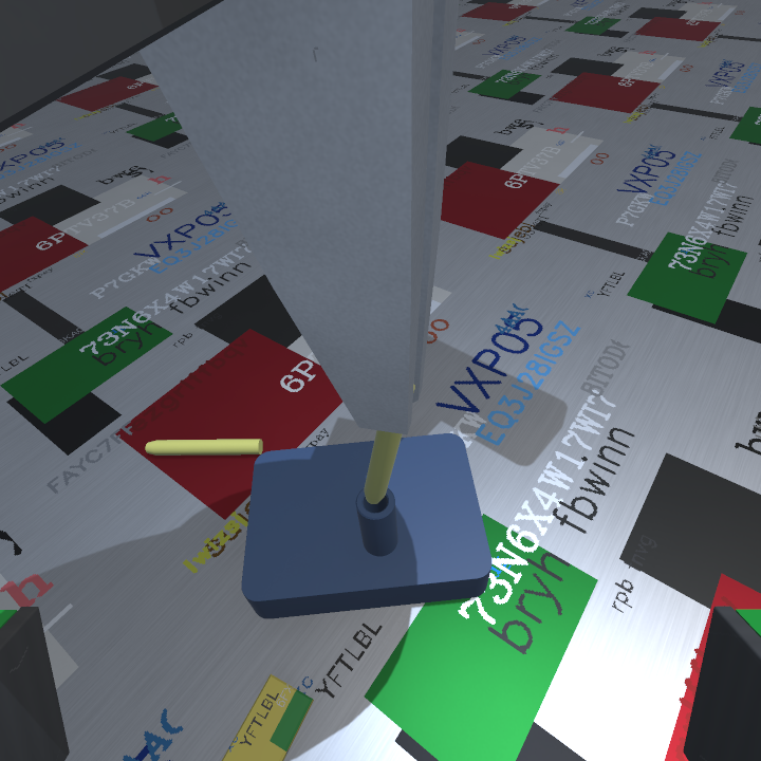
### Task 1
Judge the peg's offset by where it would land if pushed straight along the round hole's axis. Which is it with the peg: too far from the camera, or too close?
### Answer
Too far from the camera, 1 mm.

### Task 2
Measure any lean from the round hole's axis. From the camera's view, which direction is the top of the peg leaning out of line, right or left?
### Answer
Right

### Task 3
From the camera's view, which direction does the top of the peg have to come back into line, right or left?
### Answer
Left
